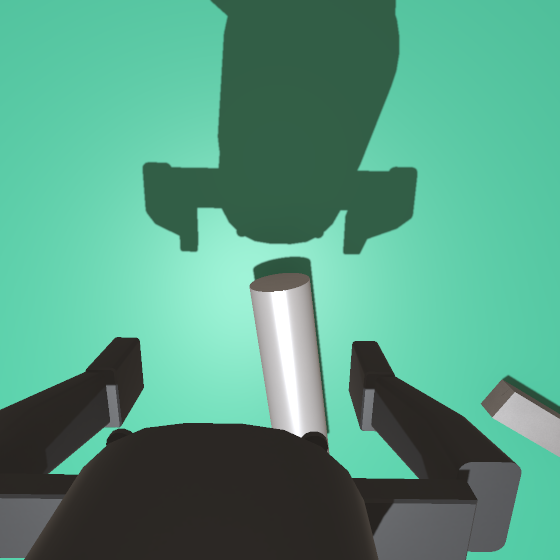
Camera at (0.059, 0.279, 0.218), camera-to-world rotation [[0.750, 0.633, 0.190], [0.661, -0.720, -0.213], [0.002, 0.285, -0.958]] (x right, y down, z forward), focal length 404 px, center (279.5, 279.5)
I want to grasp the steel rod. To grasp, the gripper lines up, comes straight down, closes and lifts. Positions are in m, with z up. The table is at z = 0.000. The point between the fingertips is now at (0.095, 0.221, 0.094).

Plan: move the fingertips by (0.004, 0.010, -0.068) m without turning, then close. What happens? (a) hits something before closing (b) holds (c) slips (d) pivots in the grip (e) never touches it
c

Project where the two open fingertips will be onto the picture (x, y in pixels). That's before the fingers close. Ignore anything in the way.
(204, 289) and (346, 292)

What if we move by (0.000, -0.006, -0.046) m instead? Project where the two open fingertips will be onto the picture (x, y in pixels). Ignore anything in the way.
(166, 324) and (323, 326)

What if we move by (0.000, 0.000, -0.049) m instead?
(177, 312) and (332, 314)
